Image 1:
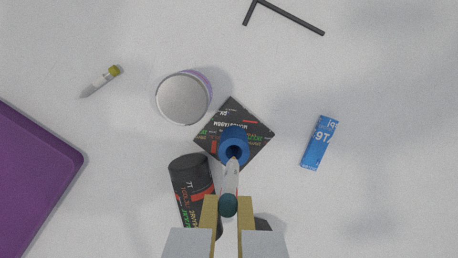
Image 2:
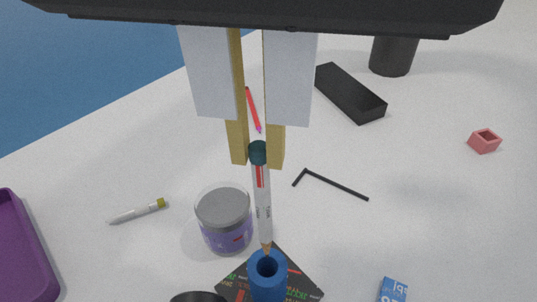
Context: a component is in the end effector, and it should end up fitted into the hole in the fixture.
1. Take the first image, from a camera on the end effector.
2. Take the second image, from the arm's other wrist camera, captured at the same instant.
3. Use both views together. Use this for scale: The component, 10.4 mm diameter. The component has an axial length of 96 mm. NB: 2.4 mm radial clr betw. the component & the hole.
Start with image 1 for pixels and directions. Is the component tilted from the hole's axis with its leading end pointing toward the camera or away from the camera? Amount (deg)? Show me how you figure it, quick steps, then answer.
Leading end at [233, 156]
50 mm back along its center line: [231, 176]
If it were straight, that would be at [234, 184]
The difference has a component of 7.3 px toward the camera
At about 1.31 px/mm, that's 7.3 / 1.31 = 5.6 mm
Its rear end leans asin(5.6 / 50) = 6° that way, so its leading end points away from the camera
Answer: Away, 6 degrees
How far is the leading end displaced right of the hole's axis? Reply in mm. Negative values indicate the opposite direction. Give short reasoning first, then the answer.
Leading end at [233, 156], hole at [233, 153]
Gap along the axis ≈ 10.7 mm
Pushed straight in, it lands at [233, 151]
Its miss has a component of 0.1 px right
Scale that way ≈ 1.09 px/mm
Offset = 0.1 / 1.09 = 0.1 mm
Answer: +0.1
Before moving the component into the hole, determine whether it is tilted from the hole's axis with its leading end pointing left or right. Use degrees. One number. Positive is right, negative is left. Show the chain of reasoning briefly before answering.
Leading end at [233, 156]
50 mm back along its center line: [231, 176]
If it were straight, that would be at [234, 184]
The difference has a component of 2.8 px left
At about 1.45 px/mm, that's 2.8 / 1.45 = 1.9 mm
Its rear end leans asin(1.9 / 50) = 2° that way, so its leading end points right
Answer: +2
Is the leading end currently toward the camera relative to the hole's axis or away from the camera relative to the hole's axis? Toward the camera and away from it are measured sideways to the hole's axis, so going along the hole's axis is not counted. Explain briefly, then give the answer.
Image 1: leading end at [233, 156], hole at [233, 153]
Image 2: leading end at [267, 257], hole at [267, 266]
Let g be the gap along the axis, d the offset away from image 1's camera, and s the offset to the right in image 1
s ≈ 0.1 mm
In image 1 it looks 2.9 mm out along the axis: 0.37 g + 0.93 d = 2.9
In image 2 it looks 5.5 mm out along the axis: 0.41 g - 0.89 d - 0.18 s = 5.5
Solving: g = 10.9 mm, d = -1.2 mm
Answer: Toward
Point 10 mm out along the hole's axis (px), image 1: [233, 157]
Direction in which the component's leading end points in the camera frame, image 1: [0.06, -0.18, 0.98]
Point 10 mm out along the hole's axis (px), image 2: [266, 259]
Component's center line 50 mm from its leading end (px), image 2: [263, 208]
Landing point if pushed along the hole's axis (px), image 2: [267, 264]
